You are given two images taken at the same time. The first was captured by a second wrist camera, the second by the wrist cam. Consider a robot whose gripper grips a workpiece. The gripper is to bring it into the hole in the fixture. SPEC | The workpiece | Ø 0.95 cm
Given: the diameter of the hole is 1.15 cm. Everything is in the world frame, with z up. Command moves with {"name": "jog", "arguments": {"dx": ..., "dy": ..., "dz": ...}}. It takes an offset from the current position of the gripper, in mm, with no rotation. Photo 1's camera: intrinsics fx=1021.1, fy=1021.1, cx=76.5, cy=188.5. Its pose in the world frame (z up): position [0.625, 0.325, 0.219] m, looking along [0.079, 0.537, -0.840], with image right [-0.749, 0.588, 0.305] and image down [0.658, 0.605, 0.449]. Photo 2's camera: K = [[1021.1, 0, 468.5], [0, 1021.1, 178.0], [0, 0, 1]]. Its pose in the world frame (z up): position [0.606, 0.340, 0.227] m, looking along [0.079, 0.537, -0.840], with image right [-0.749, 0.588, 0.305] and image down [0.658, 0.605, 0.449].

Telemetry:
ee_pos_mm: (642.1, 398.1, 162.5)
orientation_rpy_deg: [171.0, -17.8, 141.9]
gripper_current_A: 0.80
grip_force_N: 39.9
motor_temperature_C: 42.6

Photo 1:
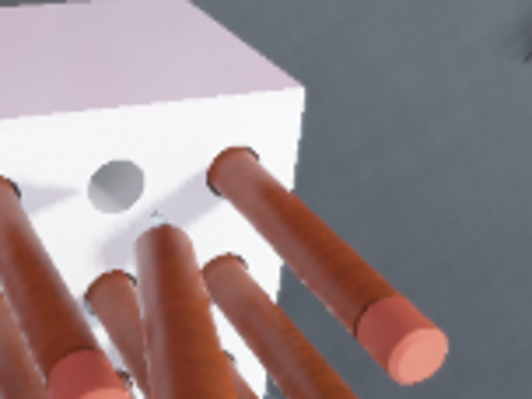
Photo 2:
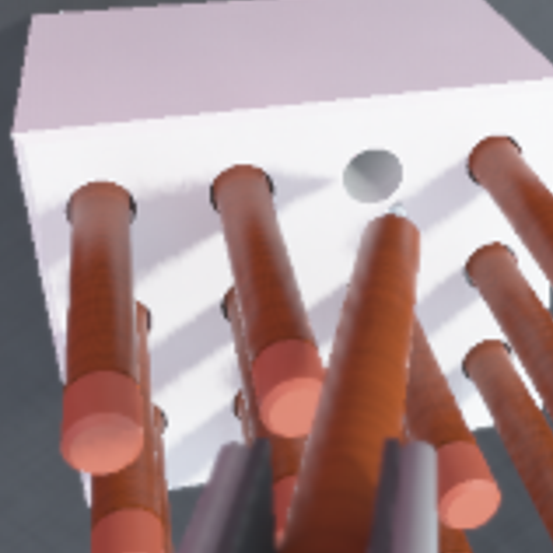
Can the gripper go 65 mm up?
{"name": "jog", "arguments": {"dx": 0.0, "dy": 0.0, "dz": 65.0}}
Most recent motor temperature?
42.6 C
